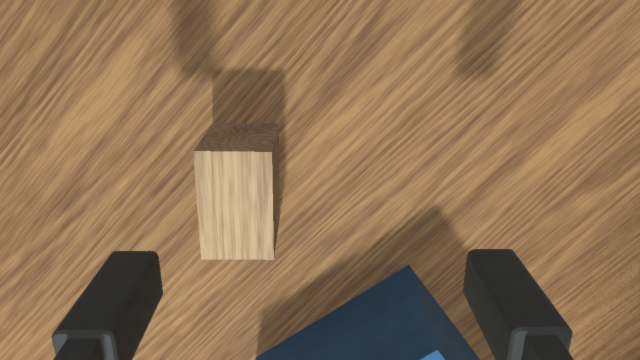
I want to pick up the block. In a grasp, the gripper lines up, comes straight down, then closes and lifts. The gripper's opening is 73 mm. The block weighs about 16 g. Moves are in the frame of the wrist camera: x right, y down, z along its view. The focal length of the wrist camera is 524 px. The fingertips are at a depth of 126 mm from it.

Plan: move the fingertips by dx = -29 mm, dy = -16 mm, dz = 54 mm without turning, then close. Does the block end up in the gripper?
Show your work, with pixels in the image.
Open fingertips: (124, 199) and (337, 198)
Their height above the table: 13 mm
Way in: clear.
The fingers overlap it by 19 mm from their tips.
Width at the pads: 22 mm
Once gripped, the pads press on it head-on.
Weight: about 16 g
Center of mass: (241, 188), 5 mm horizontally from the middle of where it's gripped
The pads can hold that.
Answer: Yes.
